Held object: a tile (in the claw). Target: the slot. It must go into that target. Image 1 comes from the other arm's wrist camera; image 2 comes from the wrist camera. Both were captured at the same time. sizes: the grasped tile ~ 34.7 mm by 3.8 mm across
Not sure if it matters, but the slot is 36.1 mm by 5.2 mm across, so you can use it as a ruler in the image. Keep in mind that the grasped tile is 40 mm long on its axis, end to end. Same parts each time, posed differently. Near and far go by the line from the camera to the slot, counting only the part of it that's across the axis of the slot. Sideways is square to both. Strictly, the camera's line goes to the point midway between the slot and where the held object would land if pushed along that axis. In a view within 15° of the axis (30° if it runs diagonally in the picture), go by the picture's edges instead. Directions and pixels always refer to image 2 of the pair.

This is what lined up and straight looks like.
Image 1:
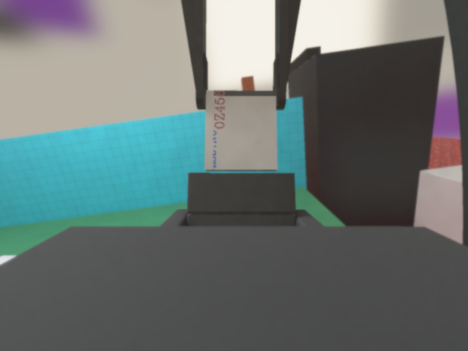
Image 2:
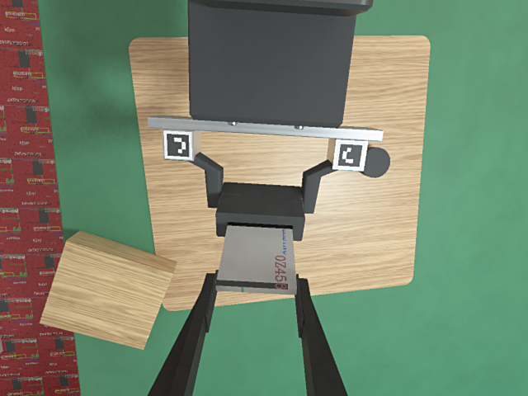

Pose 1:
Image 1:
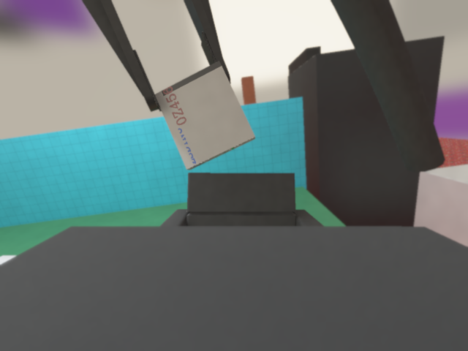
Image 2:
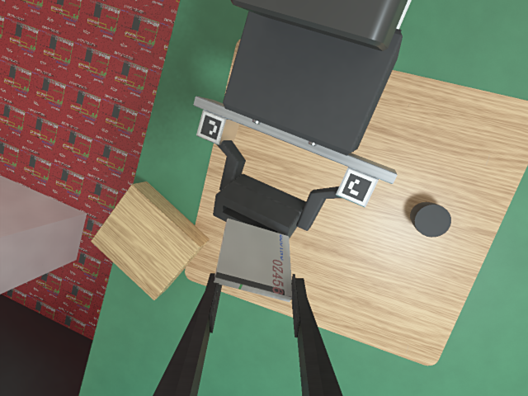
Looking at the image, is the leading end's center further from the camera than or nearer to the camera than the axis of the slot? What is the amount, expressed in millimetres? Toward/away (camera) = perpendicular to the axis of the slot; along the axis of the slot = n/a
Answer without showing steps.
Nearer, 8 mm
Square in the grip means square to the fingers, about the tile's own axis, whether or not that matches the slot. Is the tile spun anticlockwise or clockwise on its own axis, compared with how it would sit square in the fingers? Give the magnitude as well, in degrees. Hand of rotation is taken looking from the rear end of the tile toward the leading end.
Clockwise, 17°
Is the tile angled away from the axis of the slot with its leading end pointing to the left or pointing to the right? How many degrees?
Left, 22°
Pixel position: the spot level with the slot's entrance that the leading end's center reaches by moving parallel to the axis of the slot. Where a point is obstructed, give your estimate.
[264, 221]
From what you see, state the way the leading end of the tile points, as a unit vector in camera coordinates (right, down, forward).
[0.03, -0.56, 0.83]
